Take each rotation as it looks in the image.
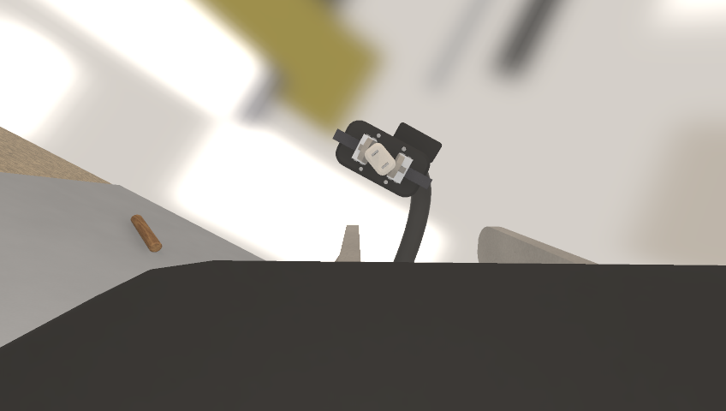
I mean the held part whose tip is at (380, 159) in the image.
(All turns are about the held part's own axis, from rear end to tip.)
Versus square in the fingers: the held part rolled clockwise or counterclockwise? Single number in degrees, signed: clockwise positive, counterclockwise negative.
22
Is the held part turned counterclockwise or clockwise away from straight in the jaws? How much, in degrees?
Clockwise, 22 degrees
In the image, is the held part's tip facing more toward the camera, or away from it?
Toward
